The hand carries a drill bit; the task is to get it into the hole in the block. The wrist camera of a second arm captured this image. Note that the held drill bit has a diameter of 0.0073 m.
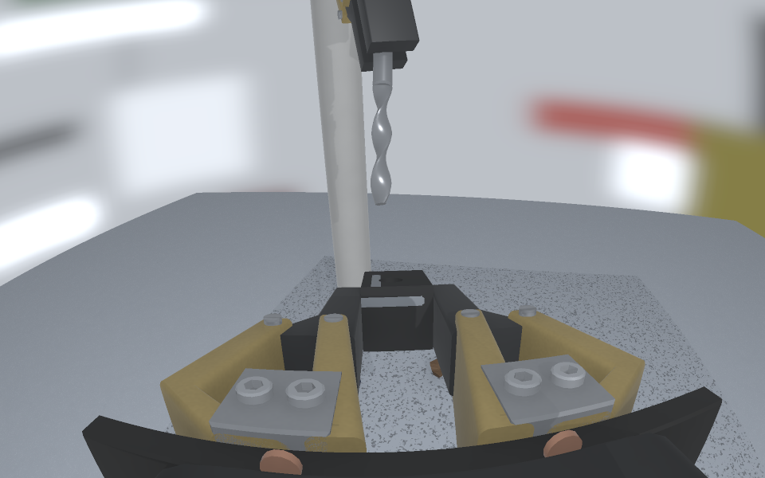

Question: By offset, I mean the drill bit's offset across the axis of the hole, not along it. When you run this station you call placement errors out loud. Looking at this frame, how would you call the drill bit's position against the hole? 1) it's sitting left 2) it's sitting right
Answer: 1
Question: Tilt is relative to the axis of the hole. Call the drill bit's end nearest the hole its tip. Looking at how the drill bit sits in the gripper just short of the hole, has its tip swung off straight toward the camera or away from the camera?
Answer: Its tip has swung 7° toward the camera.
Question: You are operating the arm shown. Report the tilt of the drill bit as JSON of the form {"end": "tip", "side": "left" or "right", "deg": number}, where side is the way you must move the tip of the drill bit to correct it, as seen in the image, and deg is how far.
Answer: {"end": "tip", "side": "right", "deg": 2}
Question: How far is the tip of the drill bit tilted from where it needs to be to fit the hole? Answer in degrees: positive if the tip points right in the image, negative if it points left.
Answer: -2°
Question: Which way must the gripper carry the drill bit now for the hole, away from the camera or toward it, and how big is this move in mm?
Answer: Toward the camera, 5.7 mm.
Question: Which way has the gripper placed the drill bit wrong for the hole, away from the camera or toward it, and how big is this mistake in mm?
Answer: Away from the camera, 5.7 mm.
